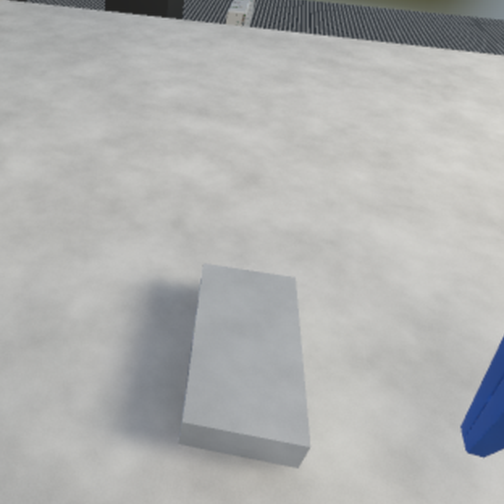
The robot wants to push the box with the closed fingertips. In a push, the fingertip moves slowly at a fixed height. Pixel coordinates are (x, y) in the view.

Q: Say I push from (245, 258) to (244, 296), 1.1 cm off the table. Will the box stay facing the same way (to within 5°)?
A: Yes

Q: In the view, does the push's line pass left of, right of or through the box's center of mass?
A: Through it

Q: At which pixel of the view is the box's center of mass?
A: (243, 350)
